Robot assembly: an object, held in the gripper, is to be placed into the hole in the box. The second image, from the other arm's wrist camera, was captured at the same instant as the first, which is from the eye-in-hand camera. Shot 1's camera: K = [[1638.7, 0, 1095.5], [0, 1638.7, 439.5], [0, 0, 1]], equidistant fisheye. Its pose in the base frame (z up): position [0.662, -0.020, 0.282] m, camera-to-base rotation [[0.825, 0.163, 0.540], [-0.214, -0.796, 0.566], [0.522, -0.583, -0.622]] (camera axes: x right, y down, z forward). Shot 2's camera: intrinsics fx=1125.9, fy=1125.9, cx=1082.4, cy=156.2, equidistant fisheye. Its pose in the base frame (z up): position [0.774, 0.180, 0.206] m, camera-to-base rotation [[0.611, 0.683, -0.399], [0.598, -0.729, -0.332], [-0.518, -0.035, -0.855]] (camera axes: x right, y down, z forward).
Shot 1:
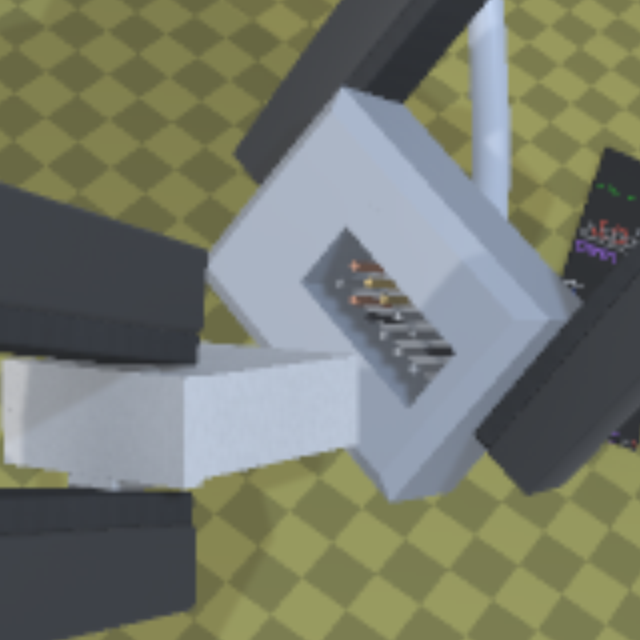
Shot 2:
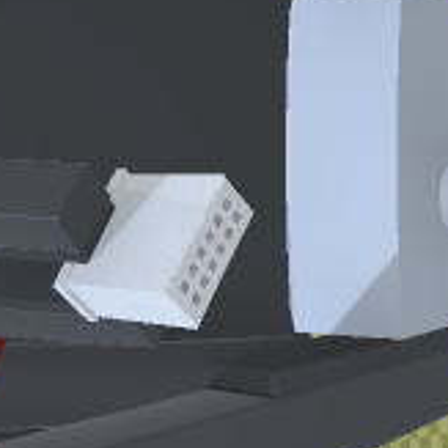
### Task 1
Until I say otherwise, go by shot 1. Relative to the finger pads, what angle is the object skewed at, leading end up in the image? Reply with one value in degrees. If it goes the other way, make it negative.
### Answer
8

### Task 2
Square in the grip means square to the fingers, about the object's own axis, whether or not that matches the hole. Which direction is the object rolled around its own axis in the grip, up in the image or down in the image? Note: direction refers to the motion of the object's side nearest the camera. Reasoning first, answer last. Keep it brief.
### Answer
Across its leading end, its midline runs from (276, 434) to (277, 348)
Square in the fingers, that would run from (278, 434) to (275, 348)
So it's rolled about 3° down in the image
Final answer: down

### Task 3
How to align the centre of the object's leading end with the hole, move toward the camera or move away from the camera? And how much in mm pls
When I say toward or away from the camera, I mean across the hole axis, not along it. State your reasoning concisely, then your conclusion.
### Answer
Shot 1: leading end at (276, 391), hole at (376, 316)
Shot 2: leading end at (211, 251), hole at (341, 195)
Let g be the gap along the axis, d the offset away from shot 1's camera, and s the offset downward in shot 1
s ≈ 7.0 mm
In shot 1 it looks 8.6 mm out along the axis: 0.49 g + 0.87 d - 0.04 s = 8.6
In shot 2 it looks 17.7 mm out along the axis: 0.82 g - 0.38 d - 0.43 s = 17.7
Solving: g = 23.8 mm, d = -3.2 mm
Final answer: 3.2 mm away

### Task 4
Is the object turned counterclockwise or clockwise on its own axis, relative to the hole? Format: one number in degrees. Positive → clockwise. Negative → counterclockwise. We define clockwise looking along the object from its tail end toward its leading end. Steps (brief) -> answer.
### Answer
Across its leading end, its midline runs from (276, 434) to (277, 348)
Matched to the hole, that would run from (254, 421) to (299, 360)
So it's rolled about 41° counterclockwise
Final answer: -41

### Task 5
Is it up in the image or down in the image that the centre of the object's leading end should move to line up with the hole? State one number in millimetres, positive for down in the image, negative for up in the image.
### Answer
-7.0

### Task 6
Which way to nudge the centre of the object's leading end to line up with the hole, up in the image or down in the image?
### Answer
up

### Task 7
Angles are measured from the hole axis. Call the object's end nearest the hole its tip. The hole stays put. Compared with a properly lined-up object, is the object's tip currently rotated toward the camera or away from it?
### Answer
The tip is rotated 4° toward the camera.

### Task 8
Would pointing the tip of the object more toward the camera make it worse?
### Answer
Yes

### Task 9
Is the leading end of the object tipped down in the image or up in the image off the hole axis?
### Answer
up

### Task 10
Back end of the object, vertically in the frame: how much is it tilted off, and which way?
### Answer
4°, down

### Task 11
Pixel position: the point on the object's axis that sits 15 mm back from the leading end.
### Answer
(168, 409)

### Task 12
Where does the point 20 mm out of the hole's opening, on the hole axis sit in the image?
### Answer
(270, 311)

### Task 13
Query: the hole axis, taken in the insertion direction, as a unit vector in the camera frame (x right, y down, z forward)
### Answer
[0.07, -0.05, 1.00]

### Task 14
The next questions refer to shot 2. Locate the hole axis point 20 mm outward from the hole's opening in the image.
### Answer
(216, 193)

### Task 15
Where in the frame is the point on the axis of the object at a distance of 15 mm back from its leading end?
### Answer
(141, 246)

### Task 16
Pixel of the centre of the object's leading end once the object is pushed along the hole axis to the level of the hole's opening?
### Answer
(356, 257)

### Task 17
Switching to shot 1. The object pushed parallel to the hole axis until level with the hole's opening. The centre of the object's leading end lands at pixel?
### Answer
(402, 387)

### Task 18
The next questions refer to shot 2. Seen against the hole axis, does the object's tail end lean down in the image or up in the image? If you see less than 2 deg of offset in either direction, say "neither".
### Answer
neither
